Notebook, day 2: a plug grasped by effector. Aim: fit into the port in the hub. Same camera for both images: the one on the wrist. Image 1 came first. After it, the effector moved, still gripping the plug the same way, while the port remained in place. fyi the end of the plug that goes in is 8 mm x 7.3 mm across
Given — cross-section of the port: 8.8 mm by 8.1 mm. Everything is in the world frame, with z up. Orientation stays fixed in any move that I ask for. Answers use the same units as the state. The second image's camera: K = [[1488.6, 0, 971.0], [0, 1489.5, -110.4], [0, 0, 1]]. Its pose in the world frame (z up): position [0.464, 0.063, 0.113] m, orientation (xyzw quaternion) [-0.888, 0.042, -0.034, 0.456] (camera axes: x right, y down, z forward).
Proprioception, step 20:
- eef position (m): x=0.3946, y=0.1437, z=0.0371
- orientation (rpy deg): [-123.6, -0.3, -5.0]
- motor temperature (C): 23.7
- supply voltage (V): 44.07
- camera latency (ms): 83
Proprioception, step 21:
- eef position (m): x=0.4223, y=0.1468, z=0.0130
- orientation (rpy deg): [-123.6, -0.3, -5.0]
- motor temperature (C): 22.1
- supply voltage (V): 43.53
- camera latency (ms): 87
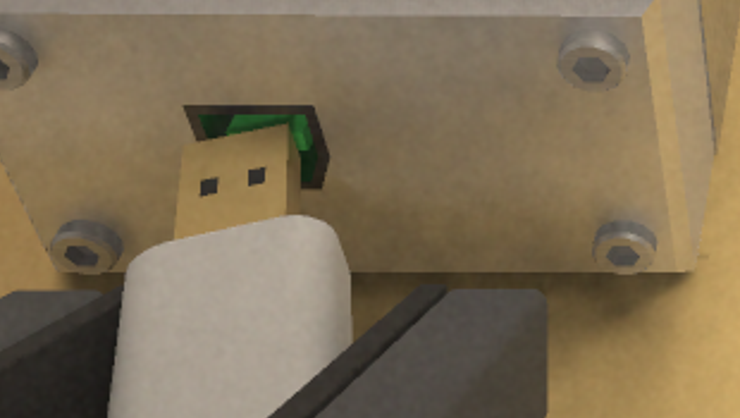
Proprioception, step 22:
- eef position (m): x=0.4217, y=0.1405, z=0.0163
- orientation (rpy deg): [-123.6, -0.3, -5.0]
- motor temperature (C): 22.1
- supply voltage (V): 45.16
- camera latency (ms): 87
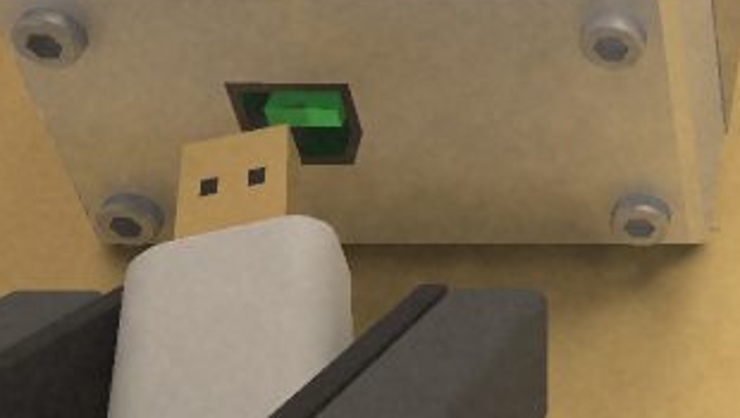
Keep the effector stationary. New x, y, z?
x=0.4217, y=0.1405, z=0.0163
